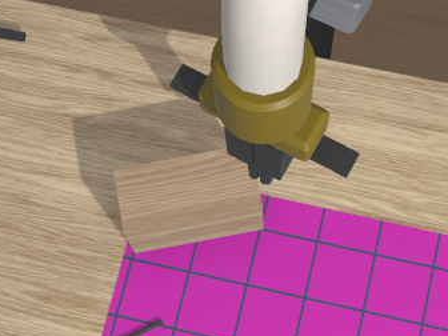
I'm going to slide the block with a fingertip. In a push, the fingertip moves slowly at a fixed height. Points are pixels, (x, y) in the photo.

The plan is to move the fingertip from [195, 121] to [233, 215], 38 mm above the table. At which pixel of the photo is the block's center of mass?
[190, 200]

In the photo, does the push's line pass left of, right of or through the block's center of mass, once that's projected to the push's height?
Right of it

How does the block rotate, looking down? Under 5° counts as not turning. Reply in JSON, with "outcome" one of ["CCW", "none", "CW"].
{"outcome": "CW"}
